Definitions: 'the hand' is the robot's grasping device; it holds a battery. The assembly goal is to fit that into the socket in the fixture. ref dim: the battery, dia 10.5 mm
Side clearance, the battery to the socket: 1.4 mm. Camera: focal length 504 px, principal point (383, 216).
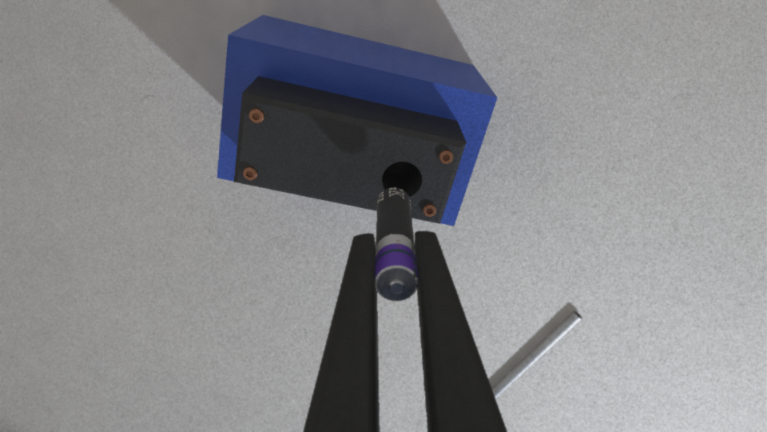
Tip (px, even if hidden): (393, 202)
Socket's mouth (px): (402, 180)
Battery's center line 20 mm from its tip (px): (394, 234)
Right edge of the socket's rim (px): (422, 179)
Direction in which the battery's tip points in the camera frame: [0.00, -0.47, 0.88]
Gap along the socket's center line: 10 mm
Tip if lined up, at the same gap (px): (403, 194)
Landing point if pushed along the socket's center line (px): (393, 188)
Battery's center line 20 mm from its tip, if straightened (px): (394, 234)
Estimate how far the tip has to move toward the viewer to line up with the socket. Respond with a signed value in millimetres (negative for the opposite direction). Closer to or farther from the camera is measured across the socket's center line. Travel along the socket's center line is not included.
3
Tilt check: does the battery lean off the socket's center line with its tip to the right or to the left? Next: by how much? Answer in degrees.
0°
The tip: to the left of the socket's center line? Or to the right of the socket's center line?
Left
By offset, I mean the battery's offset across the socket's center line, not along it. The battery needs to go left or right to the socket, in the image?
Right
